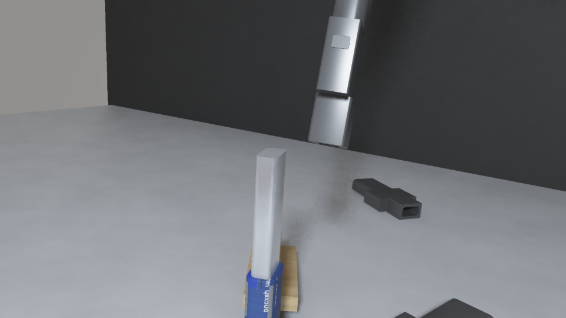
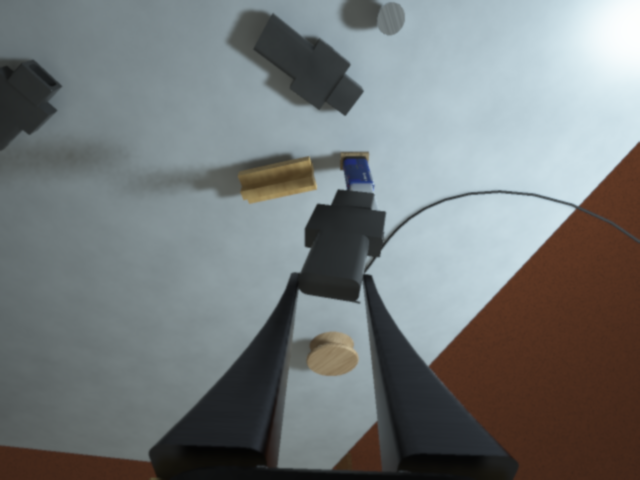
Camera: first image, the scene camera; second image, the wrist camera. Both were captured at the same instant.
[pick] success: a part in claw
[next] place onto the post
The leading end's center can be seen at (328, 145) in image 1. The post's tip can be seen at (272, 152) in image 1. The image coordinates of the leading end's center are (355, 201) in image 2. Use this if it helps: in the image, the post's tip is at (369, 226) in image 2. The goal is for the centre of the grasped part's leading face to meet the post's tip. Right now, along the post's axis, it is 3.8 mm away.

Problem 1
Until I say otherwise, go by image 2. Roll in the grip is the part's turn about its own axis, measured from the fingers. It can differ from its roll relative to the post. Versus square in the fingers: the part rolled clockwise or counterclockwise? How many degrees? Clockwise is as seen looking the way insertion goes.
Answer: clockwise, 0.1°

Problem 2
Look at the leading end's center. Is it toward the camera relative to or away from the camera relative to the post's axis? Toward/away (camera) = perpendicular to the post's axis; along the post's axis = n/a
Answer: toward

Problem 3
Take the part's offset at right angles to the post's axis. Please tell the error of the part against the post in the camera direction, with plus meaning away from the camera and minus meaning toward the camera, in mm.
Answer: -27.3 mm

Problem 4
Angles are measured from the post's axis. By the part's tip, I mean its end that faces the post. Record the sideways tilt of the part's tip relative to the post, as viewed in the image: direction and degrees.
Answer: Right, 12.6°

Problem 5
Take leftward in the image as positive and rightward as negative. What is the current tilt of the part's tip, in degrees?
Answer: -12.6°

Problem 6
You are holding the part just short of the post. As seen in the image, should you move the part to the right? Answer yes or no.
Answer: Yes

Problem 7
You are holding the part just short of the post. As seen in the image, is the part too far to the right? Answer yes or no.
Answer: No

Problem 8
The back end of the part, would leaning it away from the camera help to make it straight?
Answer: Yes

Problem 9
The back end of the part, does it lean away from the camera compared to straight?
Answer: No
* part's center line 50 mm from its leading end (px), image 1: (347, 43)
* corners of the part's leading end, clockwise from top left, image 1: (307, 140), (343, 146), (348, 149), (315, 143)
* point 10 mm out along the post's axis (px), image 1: (273, 132)
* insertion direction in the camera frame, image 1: [-0.06, 0.97, 0.24]
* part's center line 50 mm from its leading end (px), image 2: (343, 238)
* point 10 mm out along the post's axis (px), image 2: (371, 233)
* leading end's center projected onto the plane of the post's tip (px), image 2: (354, 198)
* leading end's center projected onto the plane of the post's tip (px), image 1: (327, 152)

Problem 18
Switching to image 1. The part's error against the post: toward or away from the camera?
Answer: Away

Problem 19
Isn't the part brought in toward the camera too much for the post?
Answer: No
